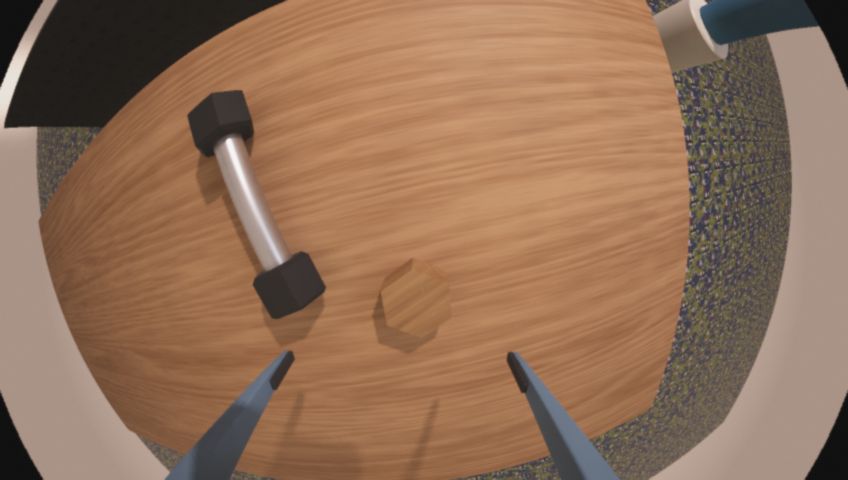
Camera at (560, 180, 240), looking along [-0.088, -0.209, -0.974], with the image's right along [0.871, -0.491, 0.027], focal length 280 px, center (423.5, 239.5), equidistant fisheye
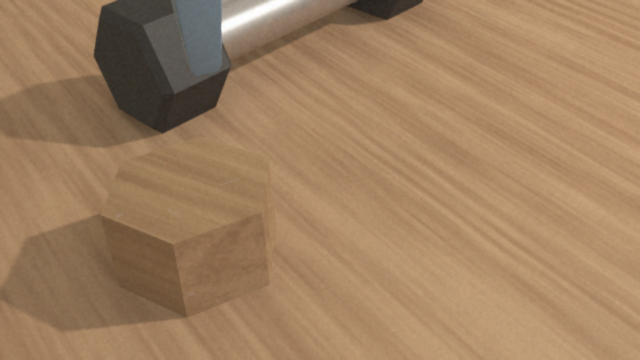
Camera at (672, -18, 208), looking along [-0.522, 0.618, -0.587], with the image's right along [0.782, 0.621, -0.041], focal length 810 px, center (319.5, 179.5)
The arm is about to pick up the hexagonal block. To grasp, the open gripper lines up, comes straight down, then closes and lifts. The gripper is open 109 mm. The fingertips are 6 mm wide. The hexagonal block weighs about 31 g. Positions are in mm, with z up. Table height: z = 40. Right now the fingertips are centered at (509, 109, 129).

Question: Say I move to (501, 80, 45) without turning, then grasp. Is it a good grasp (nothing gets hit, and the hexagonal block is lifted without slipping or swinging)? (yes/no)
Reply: no

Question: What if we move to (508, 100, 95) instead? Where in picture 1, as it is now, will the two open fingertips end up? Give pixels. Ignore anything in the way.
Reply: (320, 336) and (494, 335)

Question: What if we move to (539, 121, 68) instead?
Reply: (349, 272) and (511, 269)

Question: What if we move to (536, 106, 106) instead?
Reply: (345, 319) and (536, 314)

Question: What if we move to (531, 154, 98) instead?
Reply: (295, 247) and (493, 246)

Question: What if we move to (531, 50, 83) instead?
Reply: (394, 366) and (542, 357)

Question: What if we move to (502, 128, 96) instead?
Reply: (287, 304) and (467, 306)

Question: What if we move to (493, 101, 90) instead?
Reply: (305, 338) and (471, 341)

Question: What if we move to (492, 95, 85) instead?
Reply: (312, 341) and (472, 343)
